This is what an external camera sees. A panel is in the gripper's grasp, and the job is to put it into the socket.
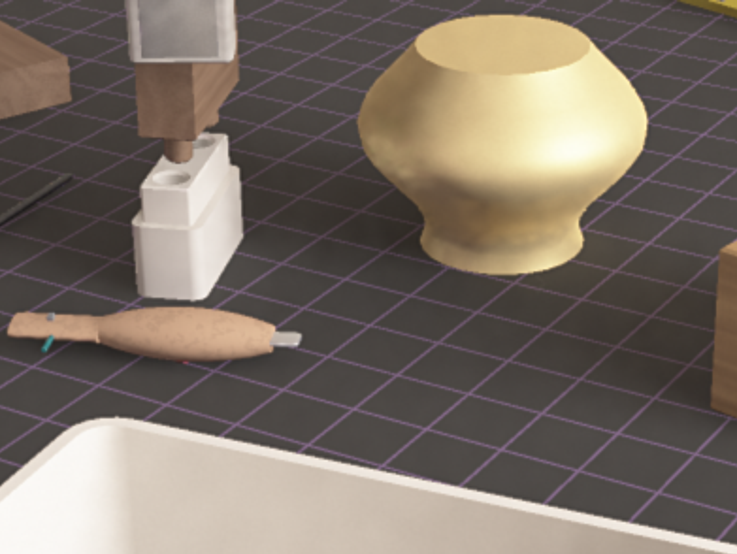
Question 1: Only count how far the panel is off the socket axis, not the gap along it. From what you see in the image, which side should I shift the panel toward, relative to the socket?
The left
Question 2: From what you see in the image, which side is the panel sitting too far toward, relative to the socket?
The right
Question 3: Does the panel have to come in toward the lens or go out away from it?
out
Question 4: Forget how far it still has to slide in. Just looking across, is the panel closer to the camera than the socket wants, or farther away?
closer
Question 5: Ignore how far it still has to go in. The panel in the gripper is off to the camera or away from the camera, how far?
To the camera, 2 mm.
